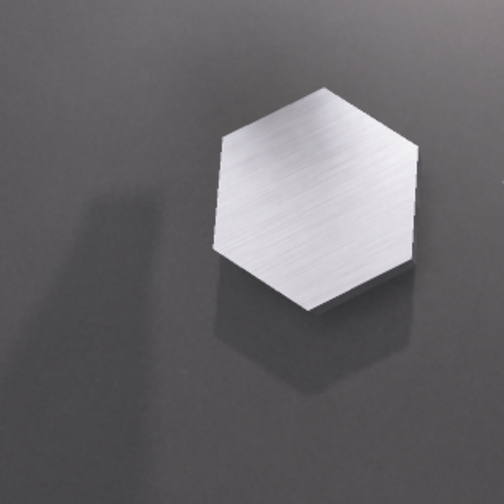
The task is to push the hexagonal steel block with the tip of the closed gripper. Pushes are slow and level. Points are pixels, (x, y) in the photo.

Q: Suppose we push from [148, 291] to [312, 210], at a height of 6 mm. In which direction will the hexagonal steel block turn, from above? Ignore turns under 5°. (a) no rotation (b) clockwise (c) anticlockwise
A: a
